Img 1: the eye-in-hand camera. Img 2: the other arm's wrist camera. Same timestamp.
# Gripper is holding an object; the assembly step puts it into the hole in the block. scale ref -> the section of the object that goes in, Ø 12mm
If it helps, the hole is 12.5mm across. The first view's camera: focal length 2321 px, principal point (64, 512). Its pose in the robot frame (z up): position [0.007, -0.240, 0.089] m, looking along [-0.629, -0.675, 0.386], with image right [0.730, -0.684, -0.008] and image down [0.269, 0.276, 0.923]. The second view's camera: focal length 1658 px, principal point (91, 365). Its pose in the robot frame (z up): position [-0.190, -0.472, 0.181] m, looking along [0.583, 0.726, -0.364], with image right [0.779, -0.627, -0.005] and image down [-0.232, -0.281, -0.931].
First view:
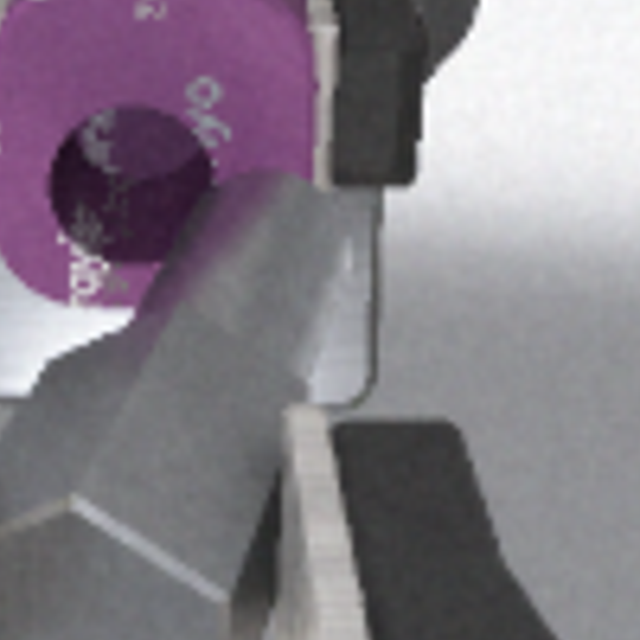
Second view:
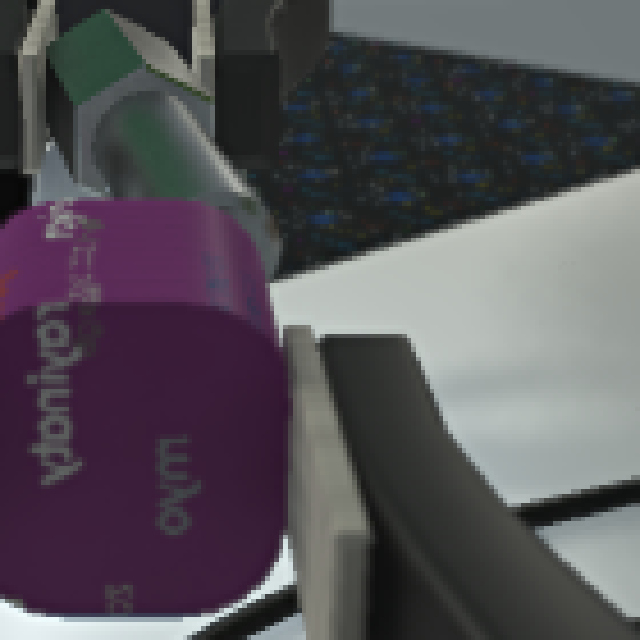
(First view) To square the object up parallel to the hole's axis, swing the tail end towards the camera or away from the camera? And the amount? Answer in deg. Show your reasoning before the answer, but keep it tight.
Tip at (270, 245)
50 mm back along its center line: (117, 563)
If it were straight, that would be at (290, 544)
The difference has a component of 29.7 px away from the camera
At about 17.23 px/mm, that's 29.7 / 17.23 = 1.7 mm
Its tail end leans asin(1.7 / 50) = 2° that way, so its tip points towards the camera
Answer: towards, 2 deg
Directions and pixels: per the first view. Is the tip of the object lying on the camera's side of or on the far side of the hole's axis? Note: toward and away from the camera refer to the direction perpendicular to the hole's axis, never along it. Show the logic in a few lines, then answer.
Tip at (270, 245), hole at (131, 187)
Gap along the axis ≈ 8.7 mm
Pushed straight in, it lands at (267, 209)
Its miss has a component of 20.7 px away from the camera
Scale that way ≈ 12.9 px/mm
Offset = 20.7 / 12.9 = 1.6 mm
Answer: far side
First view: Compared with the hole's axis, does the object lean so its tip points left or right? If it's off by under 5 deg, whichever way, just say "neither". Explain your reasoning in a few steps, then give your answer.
Tip at (270, 245)
50 mm back along its center line: (117, 563)
If it were straight, that would be at (290, 544)
The difference has a component of 173.1 px left
At about 19.13 px/mm, that's 173.1 / 19.13 = 9.0 mm
Its tail end leans asin(9.0 / 50) = 10° that way, so its tip points right
Answer: right
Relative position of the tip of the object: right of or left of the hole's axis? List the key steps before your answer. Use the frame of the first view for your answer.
Tip at (270, 245), hole at (131, 187)
Gap along the axis ≈ 8.7 mm
Pushed straight in, it lands at (267, 209)
Its miss has a component of 136.4 px right
Scale that way ≈ 13.37 px/mm
Offset = 136.4 / 13.37 = 10.2 mm
Answer: right
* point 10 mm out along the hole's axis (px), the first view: (127, 227)
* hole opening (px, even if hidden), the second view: (105, 308)
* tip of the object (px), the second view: (219, 257)
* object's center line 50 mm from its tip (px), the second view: (119, 103)
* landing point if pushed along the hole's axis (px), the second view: (225, 291)
